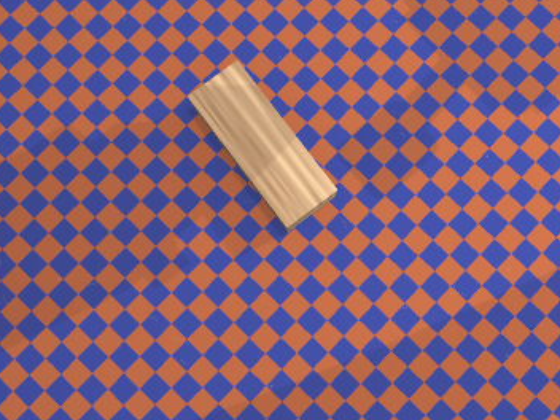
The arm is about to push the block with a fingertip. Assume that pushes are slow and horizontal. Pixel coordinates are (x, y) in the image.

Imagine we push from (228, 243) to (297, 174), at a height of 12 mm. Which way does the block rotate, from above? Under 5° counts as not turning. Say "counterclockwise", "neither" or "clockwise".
counterclockwise
